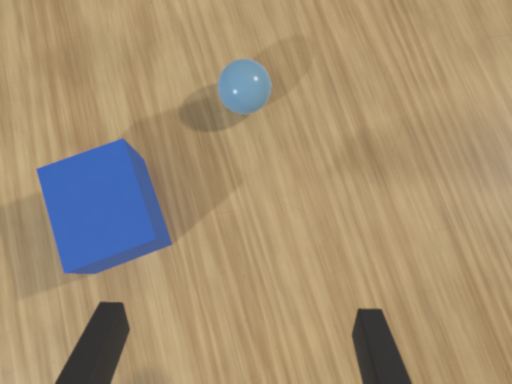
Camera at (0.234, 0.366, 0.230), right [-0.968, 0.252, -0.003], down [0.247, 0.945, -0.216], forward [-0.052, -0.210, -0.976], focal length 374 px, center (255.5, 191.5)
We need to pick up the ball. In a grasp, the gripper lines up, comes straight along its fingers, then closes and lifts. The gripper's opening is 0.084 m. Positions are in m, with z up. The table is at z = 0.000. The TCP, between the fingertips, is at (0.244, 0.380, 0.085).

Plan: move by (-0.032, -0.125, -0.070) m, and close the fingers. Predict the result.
It's held firmly, and lifts cleanly.

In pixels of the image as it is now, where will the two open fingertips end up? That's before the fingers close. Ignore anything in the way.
(179, 88) and (312, 91)

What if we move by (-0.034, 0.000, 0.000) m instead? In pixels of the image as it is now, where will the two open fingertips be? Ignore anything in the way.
(215, 293) and (440, 298)

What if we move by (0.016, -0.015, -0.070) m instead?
(136, 284) and (287, 287)

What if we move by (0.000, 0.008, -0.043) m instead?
(160, 323) and (336, 328)

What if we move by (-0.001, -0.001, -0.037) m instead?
(154, 305) and (334, 310)
